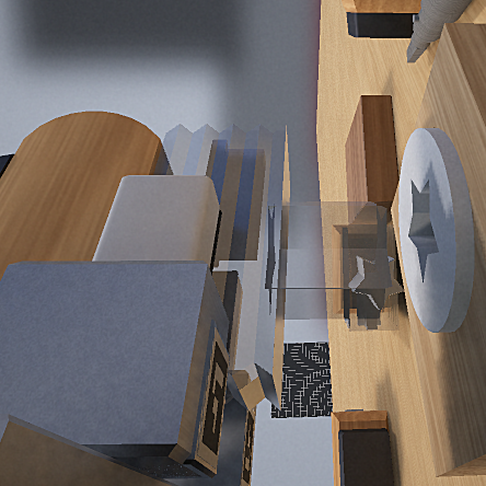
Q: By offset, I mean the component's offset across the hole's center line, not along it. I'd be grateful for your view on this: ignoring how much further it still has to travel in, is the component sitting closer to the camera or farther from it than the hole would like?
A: closer
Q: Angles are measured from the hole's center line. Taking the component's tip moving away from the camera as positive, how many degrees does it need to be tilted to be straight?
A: 2.0°
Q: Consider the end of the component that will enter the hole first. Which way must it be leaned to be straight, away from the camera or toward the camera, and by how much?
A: Away from the camera, 2.0°
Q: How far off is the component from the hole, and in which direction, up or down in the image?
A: 7 mm down
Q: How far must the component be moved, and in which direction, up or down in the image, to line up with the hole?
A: 7 mm up
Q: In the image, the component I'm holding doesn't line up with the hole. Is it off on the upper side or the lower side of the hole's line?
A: lower
